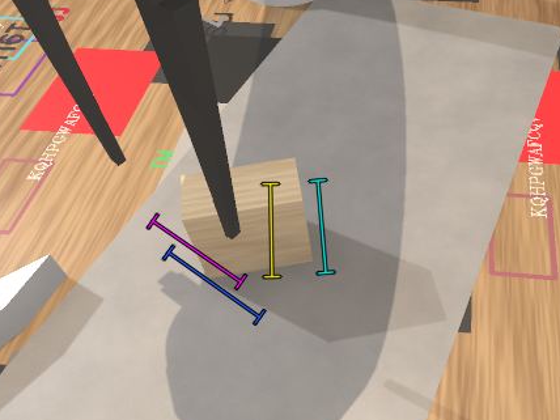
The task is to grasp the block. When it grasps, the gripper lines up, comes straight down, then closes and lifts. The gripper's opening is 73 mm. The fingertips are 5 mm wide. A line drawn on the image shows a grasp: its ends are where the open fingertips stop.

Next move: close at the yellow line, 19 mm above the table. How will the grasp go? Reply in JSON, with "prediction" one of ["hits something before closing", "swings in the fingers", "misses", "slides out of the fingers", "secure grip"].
{"prediction": "secure grip"}
